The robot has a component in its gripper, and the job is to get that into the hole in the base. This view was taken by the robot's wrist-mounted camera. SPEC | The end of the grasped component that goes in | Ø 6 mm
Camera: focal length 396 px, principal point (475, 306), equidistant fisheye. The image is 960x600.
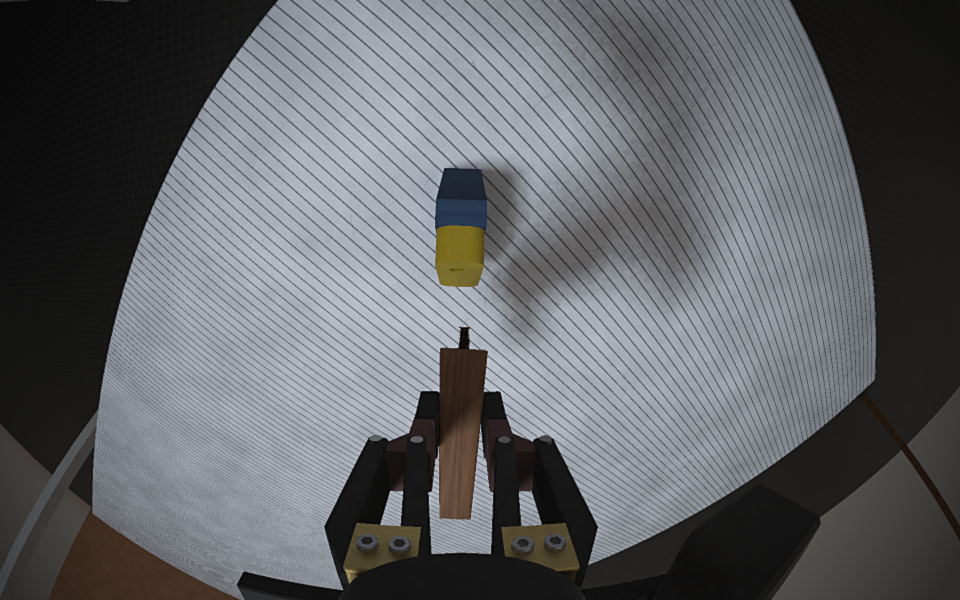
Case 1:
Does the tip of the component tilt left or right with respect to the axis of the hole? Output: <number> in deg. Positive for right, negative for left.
2
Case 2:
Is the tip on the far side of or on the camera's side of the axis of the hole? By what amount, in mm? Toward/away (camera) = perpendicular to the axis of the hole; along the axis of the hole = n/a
Can't tell exactly from this view: somewhere between 11 mm to the camera's side and 0 mm. I'd look again from closer, or from another side.
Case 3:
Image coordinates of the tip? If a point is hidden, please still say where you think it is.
(464, 327)
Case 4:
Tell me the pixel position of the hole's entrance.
(457, 270)
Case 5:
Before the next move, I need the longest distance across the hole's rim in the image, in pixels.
15
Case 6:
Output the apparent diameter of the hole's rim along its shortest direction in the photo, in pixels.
3
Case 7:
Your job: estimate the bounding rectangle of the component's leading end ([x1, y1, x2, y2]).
[458, 326, 471, 327]
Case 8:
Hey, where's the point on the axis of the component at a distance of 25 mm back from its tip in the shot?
(461, 380)
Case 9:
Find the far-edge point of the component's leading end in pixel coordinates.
(464, 327)
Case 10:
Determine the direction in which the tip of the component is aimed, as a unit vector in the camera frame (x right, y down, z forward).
[0.06, -1.00, 0.08]
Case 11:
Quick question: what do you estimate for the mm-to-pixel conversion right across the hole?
2.0
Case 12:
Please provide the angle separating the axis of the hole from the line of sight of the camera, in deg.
78
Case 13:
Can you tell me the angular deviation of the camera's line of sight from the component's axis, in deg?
88
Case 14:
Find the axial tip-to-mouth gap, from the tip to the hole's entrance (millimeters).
28
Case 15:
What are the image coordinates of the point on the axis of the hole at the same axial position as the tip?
(455, 327)
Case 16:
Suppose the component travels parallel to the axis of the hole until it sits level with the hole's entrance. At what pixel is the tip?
(466, 267)
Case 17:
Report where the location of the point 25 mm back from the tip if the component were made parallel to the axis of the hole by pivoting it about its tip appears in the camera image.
(463, 380)
